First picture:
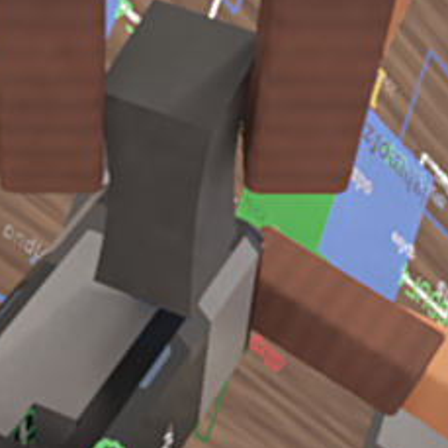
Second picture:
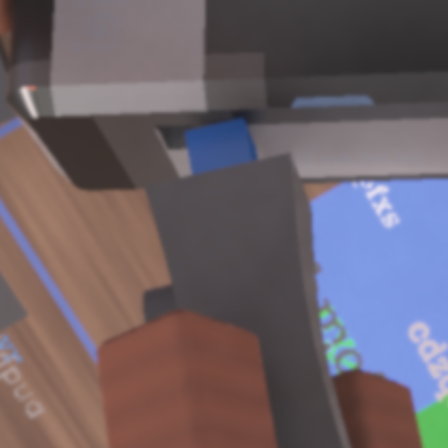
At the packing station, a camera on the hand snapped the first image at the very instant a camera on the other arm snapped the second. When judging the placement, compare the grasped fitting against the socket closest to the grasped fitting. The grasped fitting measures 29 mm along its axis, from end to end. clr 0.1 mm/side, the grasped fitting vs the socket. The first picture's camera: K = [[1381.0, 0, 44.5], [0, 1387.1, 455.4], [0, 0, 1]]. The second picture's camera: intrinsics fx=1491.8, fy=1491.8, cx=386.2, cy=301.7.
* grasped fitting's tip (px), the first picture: (162, 288)
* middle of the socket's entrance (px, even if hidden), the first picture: (160, 274)
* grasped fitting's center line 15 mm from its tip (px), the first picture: (171, 185)
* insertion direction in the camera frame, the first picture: [0.00, 0.65, 0.76]
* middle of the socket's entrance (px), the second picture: (192, 137)
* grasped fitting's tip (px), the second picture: (220, 137)
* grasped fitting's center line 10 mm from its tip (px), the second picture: (241, 258)
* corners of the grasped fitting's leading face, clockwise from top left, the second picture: (184, 130), (243, 117), (255, 144), (198, 157)
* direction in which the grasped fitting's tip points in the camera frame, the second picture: [-0.19, -0.91, 0.36]
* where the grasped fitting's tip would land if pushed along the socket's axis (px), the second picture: (220, 128)
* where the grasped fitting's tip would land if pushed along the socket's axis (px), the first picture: (162, 294)

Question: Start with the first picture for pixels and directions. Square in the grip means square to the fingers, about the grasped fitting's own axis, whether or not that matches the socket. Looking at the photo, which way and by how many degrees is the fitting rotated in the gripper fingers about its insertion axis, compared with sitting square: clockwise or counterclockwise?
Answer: clockwise, 25°

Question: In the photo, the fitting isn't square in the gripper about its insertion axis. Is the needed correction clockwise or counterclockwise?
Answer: Counterclockwise

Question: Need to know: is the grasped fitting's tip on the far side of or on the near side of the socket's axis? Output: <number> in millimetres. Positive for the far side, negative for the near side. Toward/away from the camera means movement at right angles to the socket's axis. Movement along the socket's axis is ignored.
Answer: -2.7

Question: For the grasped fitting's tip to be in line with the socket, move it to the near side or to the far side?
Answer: far side

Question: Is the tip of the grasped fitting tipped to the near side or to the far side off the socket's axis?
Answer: far side

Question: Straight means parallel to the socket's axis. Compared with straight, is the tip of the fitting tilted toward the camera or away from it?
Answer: The tip is tilted 12° away from the camera.

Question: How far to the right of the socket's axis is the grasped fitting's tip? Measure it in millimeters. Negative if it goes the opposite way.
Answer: 0.4

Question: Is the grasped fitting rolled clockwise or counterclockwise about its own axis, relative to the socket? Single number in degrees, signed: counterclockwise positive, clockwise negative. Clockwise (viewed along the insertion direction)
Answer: 3

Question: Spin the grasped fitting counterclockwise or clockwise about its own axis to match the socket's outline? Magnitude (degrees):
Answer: clockwise, 3°

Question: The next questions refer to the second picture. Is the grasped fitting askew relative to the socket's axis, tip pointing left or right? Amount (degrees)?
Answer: left, 10°

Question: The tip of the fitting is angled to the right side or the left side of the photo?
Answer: It is angled to the left side.
